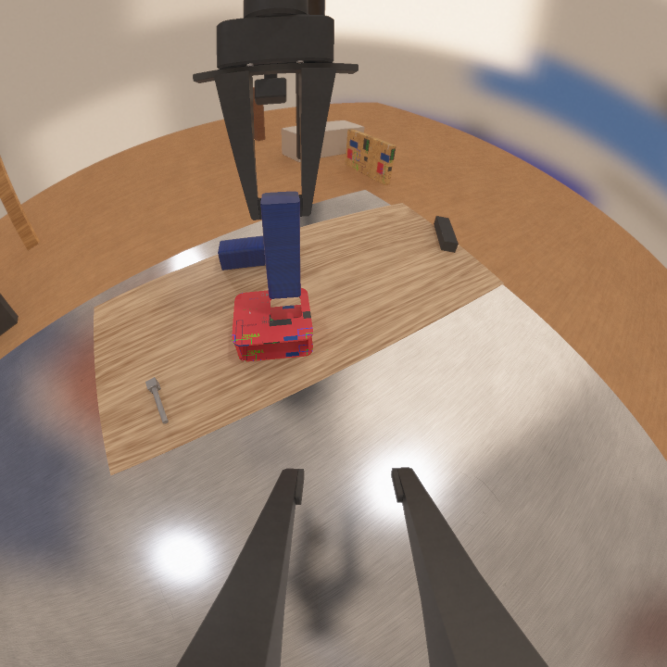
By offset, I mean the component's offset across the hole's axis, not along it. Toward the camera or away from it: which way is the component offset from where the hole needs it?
Away
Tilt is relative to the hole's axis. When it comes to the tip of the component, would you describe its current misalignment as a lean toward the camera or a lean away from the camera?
Toward
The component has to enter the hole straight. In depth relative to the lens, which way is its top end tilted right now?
Away from the lens
